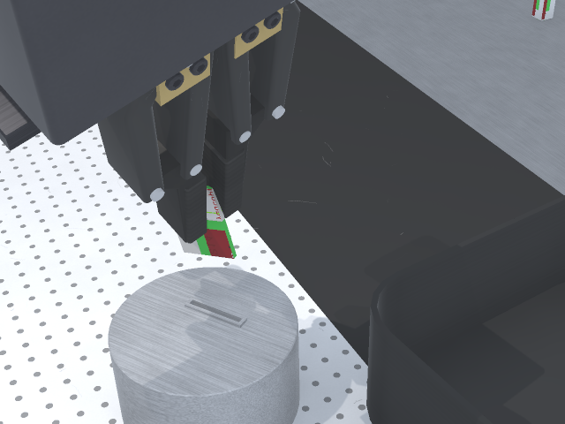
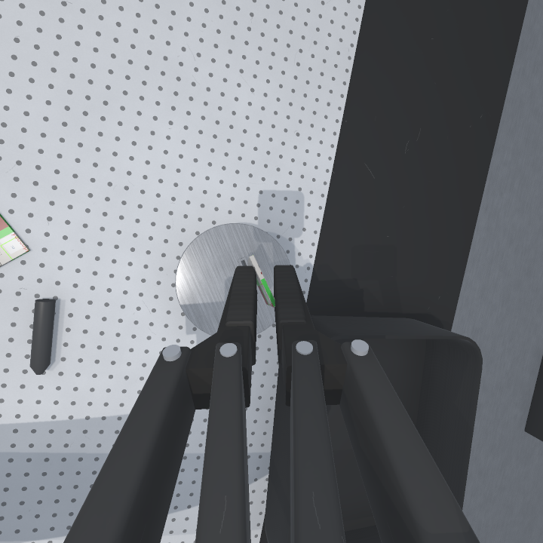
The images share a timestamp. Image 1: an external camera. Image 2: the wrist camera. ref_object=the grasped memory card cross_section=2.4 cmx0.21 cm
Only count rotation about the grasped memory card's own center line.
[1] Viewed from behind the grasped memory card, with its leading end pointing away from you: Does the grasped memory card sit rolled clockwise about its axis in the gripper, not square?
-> no
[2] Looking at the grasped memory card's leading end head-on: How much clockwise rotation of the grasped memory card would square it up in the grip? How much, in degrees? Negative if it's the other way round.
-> -24.5
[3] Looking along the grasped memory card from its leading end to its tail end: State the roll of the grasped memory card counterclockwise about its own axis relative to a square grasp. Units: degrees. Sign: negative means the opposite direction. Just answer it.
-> -24.5
